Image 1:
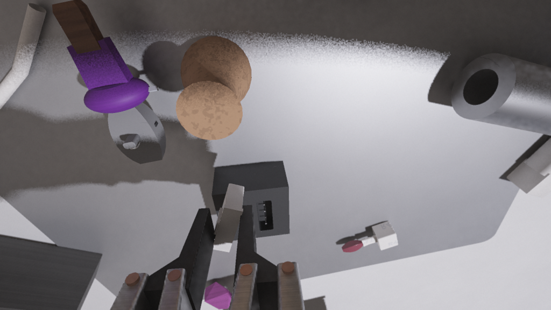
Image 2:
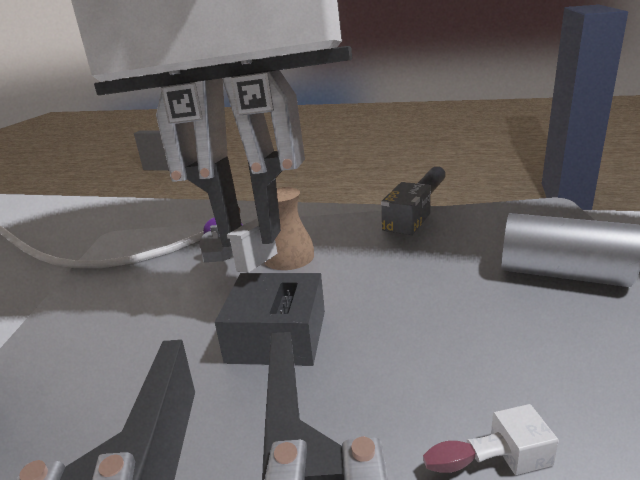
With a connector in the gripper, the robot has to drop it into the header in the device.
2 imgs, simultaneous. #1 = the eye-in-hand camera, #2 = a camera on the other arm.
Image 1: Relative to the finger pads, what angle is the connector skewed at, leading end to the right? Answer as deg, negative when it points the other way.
0
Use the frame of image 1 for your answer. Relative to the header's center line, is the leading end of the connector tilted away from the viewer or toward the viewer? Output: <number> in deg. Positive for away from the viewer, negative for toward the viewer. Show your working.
If it were straight, the connector would be seen about 46° from end-on
It's seen about 40° from end-on
Its back end leans 46 - 40 = 6° toward the viewer, so its leading end points away from the viewer
Final answer: 6
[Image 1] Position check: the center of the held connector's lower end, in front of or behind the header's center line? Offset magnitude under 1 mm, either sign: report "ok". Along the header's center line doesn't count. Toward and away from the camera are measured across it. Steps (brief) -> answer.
Image 1: leading end at (231, 203), header at (265, 216)
Image 2: leading end at (257, 262), header at (284, 297)
Let g be the gap along the axis, d the offset away from image 1's camera, and s the offset to the right in image 1
s ≈ -19.9 mm
In image 1 it looks -9.2 mm out along the axis: 0.76 g + 0.65 d + 0.05 s = -9.2
In image 2 it looks 20.7 mm out along the axis: 0.84 g - 0.51 d - 0.18 s = 20.7
Solving: g = 7.4 mm, d = -21.3 mm
Final answer: In front
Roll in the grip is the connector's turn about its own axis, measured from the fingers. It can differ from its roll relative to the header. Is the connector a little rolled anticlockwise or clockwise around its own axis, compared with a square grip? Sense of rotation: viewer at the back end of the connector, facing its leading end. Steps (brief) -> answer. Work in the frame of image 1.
Across its leading end, its midline runs from (223, 201) to (238, 205)
Square in the fingers, that would run from (223, 204) to (238, 203)
So it's rolled about 21° clockwise
Final answer: Clockwise
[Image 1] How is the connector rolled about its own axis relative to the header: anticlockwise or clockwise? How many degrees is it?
Clockwise, 21 degrees
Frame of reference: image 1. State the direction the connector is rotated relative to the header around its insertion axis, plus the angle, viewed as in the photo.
clockwise, 21°
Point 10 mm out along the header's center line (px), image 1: (266, 229)
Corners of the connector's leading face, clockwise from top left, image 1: (229, 182), (244, 186), (232, 222), (218, 219)
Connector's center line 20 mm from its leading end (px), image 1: (226, 229)
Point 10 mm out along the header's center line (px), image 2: (281, 280)
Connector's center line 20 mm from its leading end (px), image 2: (251, 227)
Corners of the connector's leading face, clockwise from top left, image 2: (235, 271), (265, 252), (278, 253), (248, 273)
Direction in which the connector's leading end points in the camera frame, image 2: [0.13, 0.93, 0.33]
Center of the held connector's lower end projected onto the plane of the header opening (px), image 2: (259, 274)
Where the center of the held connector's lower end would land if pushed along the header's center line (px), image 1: (231, 194)
